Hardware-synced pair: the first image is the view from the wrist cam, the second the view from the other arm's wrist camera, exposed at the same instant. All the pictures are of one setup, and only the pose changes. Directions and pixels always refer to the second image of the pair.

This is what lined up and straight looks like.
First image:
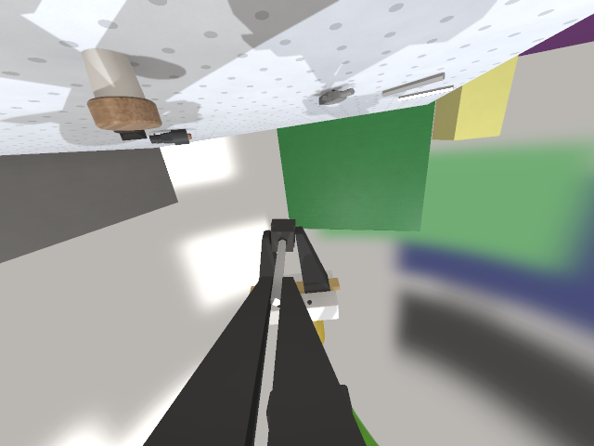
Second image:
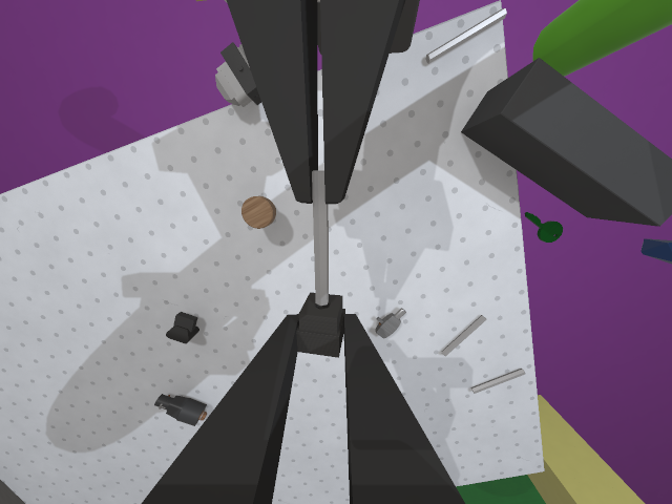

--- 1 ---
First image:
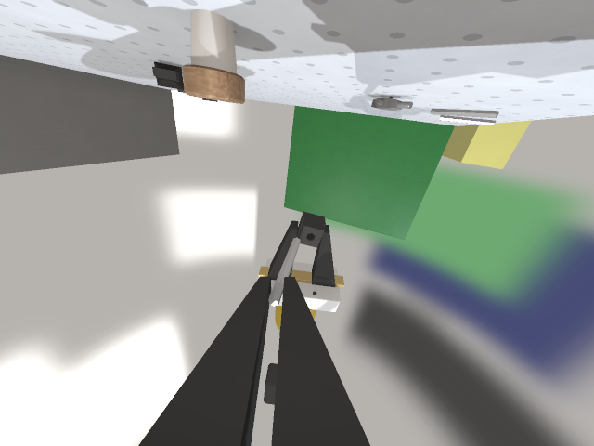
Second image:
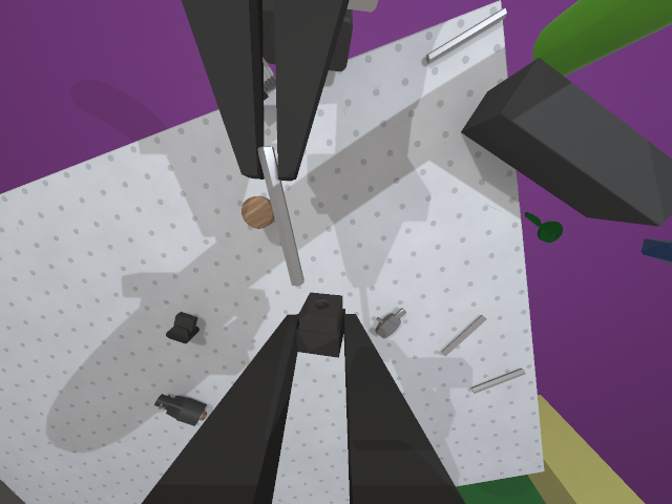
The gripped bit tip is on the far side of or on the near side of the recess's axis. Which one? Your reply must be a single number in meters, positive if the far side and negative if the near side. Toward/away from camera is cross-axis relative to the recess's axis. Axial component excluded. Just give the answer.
+0.0042

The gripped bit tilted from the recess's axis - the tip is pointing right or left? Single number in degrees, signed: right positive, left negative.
+9
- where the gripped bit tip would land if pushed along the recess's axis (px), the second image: (299, 301)
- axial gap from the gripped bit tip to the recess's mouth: 0.0114 m
